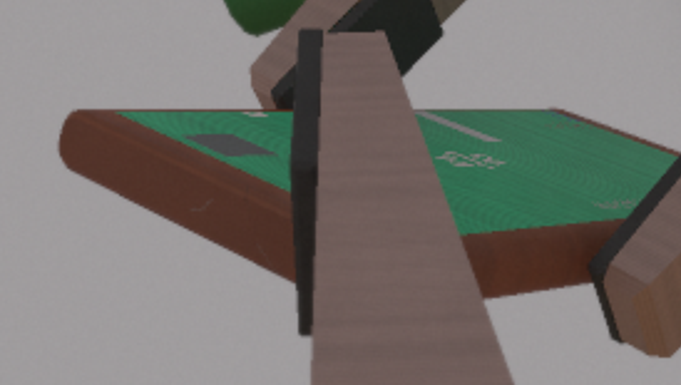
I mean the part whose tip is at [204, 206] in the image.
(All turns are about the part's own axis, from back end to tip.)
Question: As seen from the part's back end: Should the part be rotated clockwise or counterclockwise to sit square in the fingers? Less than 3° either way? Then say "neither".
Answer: counterclockwise

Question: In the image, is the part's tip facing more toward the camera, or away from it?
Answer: toward
